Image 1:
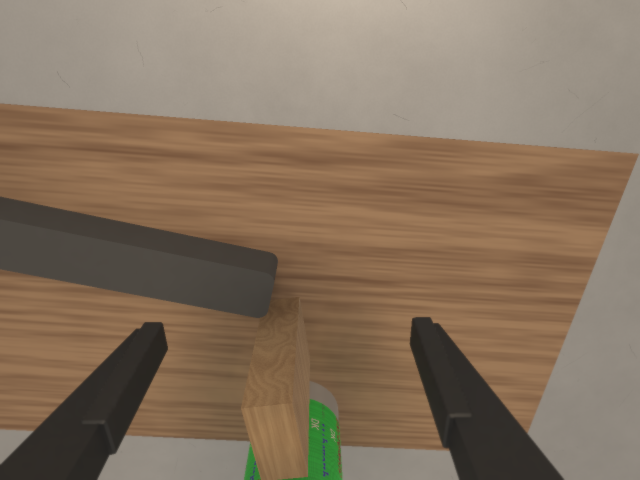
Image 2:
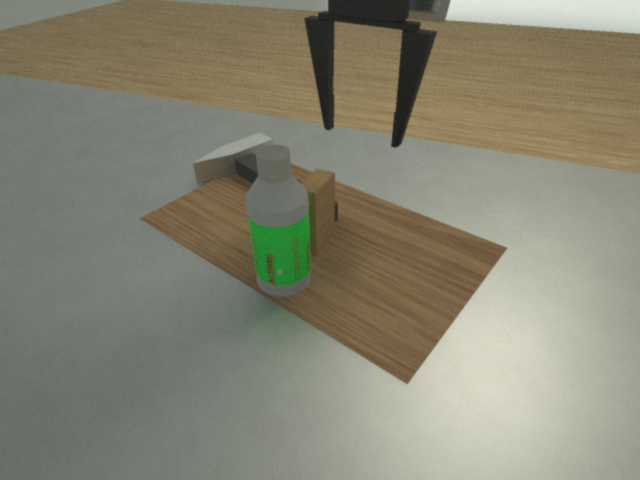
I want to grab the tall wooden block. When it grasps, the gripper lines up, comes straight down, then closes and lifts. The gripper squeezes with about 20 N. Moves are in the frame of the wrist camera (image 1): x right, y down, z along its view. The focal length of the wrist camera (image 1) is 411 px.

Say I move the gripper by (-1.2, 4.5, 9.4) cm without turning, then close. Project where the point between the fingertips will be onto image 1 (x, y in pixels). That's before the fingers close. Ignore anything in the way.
(279, 378)

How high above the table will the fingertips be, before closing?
3.4 cm

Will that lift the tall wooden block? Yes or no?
Yes

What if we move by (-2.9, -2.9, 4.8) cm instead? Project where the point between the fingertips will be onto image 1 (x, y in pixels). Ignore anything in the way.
(228, 240)

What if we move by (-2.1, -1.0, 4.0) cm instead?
(242, 286)

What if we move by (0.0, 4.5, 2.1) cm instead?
(292, 445)

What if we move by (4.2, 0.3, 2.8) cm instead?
(406, 324)
